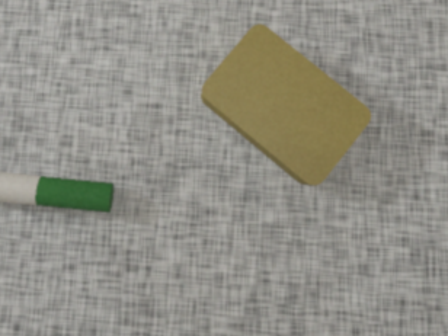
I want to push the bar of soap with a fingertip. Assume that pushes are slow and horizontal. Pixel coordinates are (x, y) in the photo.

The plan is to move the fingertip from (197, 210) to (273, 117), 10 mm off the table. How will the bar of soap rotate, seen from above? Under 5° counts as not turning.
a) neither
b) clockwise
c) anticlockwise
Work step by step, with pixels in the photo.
In the photo, it goes mostly up.
The center of mass is at (282, 105).
The push's line passes through the center of mass.
Pushing up, through the center of mass, slides it with almost no turn.
Answer: a
